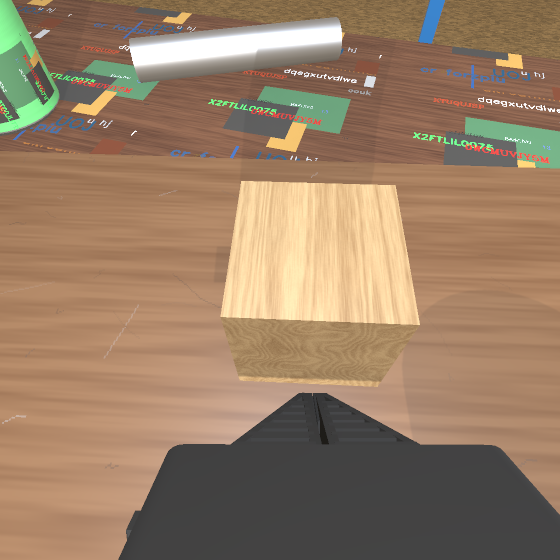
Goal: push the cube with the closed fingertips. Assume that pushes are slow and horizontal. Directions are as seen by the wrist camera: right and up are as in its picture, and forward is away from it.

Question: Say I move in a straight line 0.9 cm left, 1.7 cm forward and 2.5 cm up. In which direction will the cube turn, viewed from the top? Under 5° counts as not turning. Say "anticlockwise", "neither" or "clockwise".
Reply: clockwise
